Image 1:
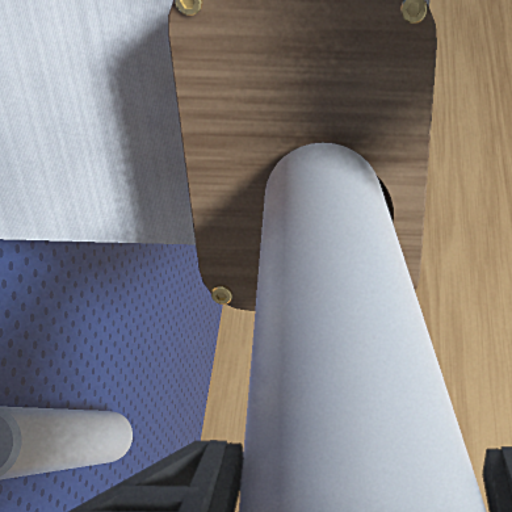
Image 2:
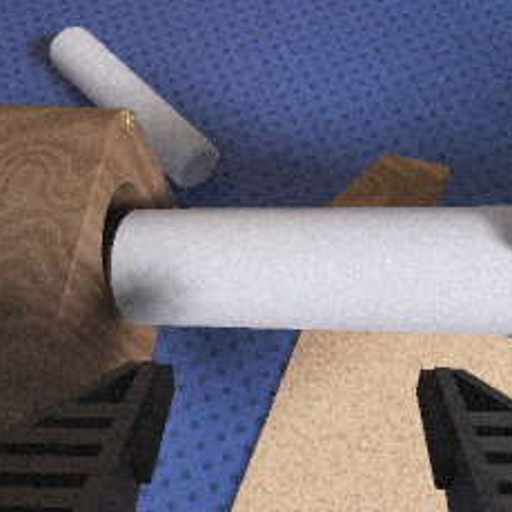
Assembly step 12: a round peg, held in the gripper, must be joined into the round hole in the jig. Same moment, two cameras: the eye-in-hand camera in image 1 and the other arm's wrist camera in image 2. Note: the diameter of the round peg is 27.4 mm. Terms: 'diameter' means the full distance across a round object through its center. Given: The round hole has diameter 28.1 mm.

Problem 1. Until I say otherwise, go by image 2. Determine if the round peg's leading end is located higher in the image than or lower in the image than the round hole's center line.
Lower
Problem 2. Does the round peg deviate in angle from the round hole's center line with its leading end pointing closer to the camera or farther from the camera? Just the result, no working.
Farther
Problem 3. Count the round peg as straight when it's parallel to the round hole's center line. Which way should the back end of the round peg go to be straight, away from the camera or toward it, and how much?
Away from the camera, 6.2 degrees.
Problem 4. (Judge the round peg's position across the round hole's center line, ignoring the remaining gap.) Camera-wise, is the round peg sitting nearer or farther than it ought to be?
farther
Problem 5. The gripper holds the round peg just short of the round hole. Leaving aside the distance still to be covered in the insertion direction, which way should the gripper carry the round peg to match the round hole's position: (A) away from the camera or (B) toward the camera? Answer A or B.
B
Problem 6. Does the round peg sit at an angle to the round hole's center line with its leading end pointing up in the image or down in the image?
Down
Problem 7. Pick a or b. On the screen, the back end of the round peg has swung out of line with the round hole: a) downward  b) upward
b
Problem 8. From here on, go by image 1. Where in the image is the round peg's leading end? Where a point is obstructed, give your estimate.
(323, 196)
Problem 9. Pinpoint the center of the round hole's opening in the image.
(336, 214)
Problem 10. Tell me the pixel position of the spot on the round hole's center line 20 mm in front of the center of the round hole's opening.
(331, 251)
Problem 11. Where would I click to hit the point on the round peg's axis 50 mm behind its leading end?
(336, 305)
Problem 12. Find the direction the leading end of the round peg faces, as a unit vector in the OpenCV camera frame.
[-0.12, -0.53, 0.84]
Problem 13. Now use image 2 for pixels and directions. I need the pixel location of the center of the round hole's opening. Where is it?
(126, 241)
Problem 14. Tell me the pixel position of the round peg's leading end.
(131, 266)
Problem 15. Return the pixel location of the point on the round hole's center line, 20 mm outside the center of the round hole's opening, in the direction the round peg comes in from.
(208, 246)
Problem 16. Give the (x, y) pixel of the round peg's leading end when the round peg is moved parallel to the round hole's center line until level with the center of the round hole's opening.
(125, 266)
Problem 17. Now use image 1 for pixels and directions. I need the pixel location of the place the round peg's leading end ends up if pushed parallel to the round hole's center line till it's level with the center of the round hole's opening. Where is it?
(323, 194)
